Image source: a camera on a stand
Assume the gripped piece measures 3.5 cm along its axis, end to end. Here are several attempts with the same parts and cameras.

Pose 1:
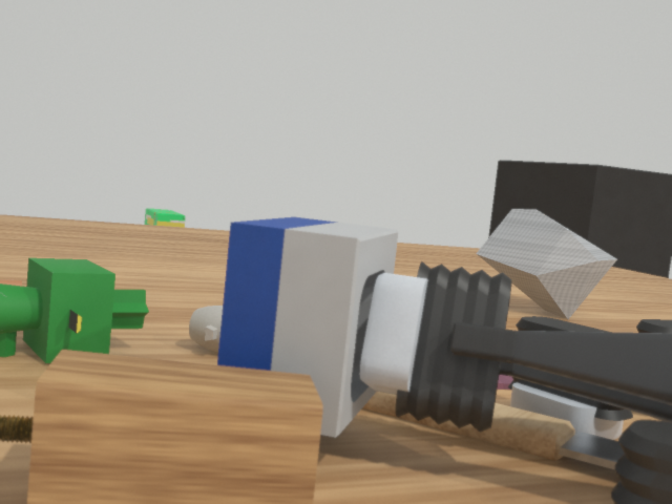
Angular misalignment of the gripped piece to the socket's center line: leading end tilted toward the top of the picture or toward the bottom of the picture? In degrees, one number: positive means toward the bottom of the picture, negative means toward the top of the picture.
0

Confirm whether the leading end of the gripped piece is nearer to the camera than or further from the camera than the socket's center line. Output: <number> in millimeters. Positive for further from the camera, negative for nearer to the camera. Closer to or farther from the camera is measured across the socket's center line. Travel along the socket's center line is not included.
+0.5

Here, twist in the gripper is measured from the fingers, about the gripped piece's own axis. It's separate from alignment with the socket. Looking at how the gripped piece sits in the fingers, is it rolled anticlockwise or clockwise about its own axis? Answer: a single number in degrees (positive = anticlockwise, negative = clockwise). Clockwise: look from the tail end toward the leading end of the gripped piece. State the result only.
0

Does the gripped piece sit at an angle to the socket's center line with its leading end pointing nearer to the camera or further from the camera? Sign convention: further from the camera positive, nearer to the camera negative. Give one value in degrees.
-1

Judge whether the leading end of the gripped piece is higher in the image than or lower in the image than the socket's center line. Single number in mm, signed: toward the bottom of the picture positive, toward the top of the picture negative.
-0.5
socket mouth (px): (369, 333)
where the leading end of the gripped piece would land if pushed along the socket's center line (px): (369, 331)
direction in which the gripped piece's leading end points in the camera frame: [-0.96, -0.13, 0.23]
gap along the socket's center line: 1.6 mm

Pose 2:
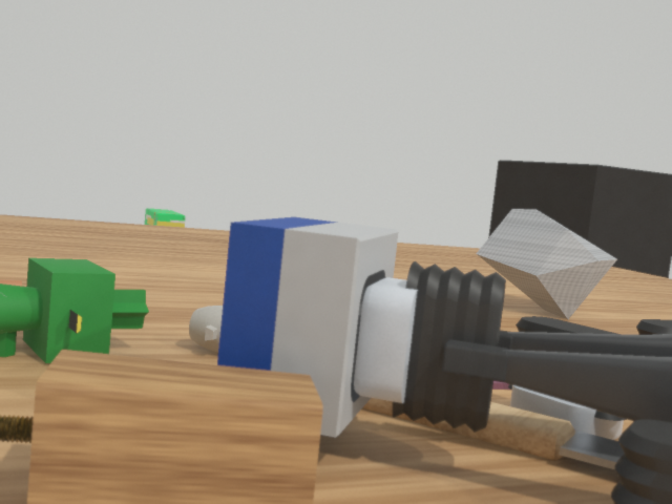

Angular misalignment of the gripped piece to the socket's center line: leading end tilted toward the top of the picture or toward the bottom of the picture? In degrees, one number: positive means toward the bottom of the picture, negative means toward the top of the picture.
0

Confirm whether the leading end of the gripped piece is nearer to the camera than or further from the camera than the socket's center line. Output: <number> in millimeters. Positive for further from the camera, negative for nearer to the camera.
0.0

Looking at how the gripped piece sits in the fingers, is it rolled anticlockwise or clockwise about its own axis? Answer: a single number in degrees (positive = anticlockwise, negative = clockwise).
0

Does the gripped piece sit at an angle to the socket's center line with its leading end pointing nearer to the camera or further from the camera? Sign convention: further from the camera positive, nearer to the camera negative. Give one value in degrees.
0

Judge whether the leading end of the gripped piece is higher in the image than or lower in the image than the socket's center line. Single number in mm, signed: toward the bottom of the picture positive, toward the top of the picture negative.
0.0
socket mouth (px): (369, 333)
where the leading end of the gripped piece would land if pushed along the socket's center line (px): (369, 333)
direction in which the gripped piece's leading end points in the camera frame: [-0.96, -0.13, 0.25]
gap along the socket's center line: 0.2 mm

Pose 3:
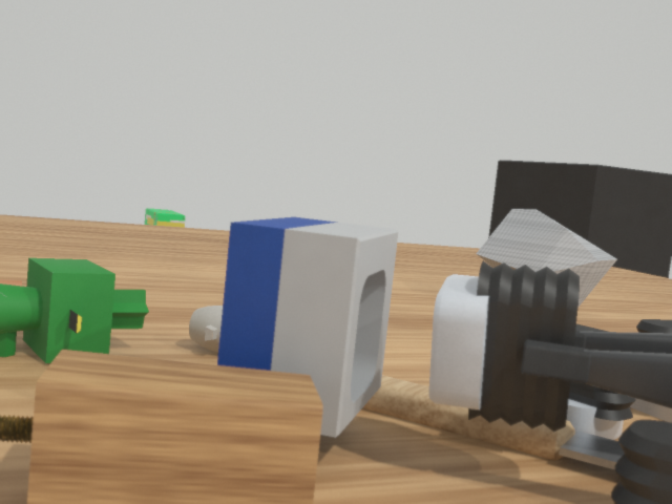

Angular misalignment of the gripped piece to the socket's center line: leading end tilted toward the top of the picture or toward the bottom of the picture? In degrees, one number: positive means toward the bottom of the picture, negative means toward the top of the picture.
+2

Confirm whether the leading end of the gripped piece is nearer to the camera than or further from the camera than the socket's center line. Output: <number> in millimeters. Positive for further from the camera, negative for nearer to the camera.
-0.9

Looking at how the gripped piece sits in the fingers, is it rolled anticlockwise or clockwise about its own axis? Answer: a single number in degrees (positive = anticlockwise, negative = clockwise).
+9

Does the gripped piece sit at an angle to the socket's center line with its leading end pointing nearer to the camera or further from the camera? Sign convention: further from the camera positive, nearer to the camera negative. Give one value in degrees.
+1

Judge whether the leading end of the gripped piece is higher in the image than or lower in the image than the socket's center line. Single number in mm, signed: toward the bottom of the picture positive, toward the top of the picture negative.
-2.1
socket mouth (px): (369, 333)
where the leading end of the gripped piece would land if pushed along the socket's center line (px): (369, 325)
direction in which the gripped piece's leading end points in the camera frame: [-0.96, -0.09, 0.26]
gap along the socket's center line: 19.5 mm
